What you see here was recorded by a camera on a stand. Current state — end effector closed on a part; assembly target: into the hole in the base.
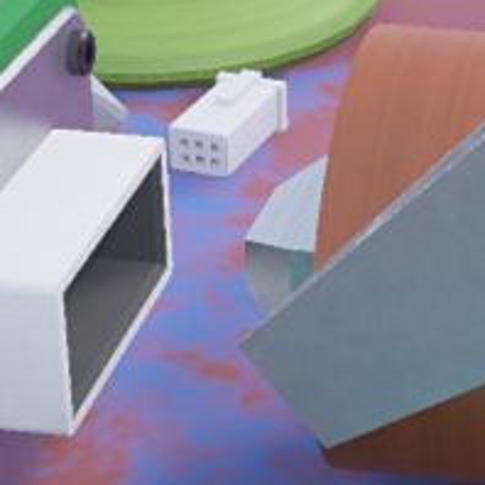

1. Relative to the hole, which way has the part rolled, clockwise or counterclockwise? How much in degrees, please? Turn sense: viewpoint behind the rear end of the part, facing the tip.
3 deg clockwise
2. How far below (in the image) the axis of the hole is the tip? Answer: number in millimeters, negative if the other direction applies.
-6
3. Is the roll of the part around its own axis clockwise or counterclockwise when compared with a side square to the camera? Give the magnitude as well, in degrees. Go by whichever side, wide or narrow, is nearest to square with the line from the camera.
27 deg counterclockwise
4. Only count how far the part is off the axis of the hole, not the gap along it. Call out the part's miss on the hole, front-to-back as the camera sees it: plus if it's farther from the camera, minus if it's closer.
+10 mm
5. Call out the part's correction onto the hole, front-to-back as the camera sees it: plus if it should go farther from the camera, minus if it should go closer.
-10 mm
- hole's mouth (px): (119, 278)
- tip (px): (261, 235)
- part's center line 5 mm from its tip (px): (304, 239)
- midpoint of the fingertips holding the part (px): (392, 267)
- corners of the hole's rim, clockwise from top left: (159, 163), (165, 264), (75, 406), (66, 296)
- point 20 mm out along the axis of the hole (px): (299, 295)
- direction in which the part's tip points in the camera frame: [-0.99, -0.08, 0.08]
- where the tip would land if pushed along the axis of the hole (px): (153, 225)
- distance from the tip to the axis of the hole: 12 mm
